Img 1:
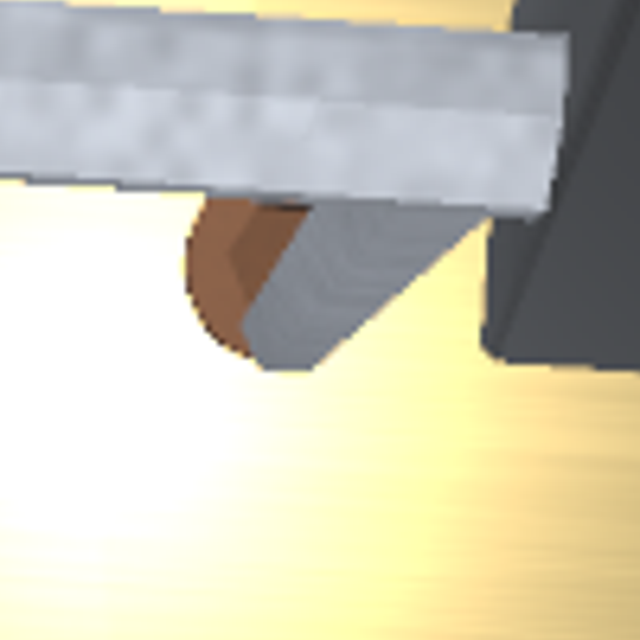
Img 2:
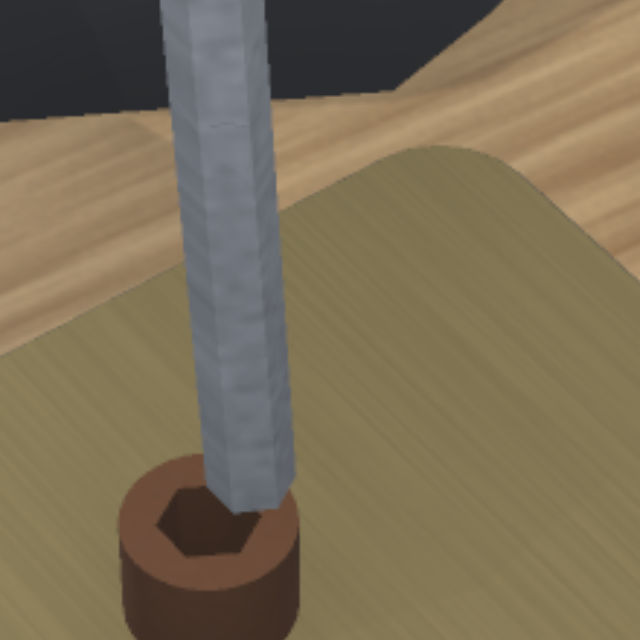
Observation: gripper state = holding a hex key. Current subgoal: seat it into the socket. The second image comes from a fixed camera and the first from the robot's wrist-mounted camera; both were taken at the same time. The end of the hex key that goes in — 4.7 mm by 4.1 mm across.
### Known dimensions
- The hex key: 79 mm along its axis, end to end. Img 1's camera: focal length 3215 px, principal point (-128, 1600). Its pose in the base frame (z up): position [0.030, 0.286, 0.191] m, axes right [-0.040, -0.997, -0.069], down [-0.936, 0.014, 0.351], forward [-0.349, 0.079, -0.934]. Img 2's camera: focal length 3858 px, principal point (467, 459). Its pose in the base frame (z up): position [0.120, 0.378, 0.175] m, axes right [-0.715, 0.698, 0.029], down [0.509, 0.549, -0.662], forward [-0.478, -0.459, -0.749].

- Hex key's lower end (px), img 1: (288, 328)
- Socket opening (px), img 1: (284, 257)
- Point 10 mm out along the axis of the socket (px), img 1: (295, 249)
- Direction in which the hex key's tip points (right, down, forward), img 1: [0.07, -0.31, 0.95]
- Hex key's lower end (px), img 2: (251, 484)
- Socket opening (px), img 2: (208, 520)
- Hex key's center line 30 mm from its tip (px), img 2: (218, 74)
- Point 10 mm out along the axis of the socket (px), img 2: (204, 390)
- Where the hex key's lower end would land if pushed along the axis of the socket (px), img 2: (251, 487)
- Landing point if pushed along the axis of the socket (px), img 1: (288, 328)
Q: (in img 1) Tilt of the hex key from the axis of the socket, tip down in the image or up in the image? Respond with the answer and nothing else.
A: Down
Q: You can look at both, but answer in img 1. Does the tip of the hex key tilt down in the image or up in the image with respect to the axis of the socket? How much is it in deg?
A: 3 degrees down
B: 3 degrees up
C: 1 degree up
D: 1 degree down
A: A
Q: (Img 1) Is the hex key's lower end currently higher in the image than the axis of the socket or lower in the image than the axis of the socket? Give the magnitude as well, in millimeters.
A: Lower, 3.2 mm
